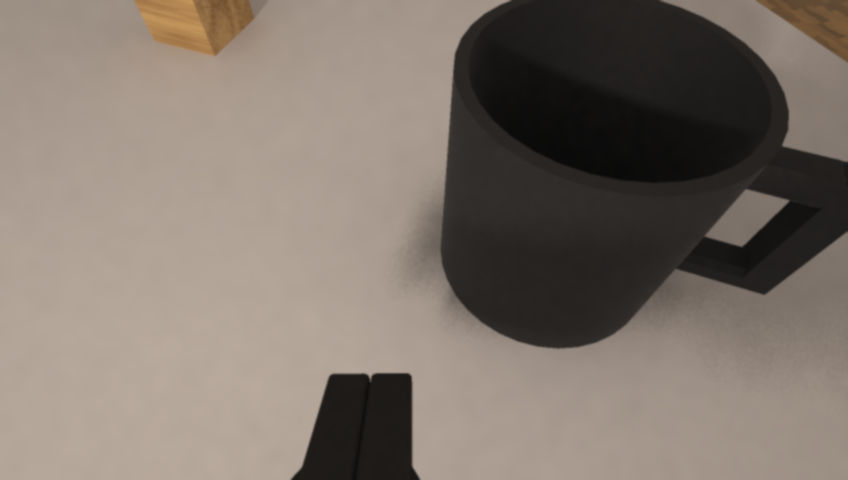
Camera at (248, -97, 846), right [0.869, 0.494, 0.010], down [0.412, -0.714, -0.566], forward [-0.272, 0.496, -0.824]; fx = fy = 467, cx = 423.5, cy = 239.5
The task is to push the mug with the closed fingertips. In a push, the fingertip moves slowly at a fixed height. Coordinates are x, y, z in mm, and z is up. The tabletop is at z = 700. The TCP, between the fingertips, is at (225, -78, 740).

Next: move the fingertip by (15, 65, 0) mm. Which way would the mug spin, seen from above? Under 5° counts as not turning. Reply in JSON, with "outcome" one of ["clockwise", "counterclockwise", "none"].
{"outcome": "none"}

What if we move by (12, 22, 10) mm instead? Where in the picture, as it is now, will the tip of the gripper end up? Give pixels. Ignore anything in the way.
(468, 332)

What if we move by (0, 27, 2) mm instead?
(431, 305)
